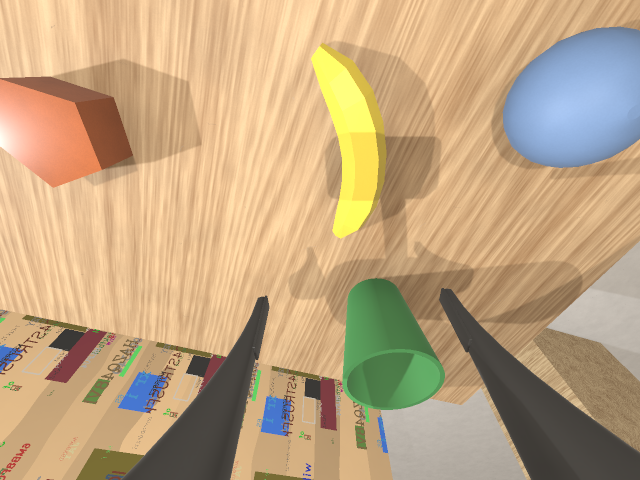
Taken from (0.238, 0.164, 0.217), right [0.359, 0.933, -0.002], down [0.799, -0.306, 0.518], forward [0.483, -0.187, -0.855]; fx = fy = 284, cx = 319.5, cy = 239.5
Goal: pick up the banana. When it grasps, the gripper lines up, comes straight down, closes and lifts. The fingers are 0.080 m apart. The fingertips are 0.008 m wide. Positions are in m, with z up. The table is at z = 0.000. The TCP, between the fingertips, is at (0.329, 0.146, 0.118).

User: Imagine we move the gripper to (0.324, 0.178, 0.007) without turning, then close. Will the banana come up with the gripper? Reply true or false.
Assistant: true
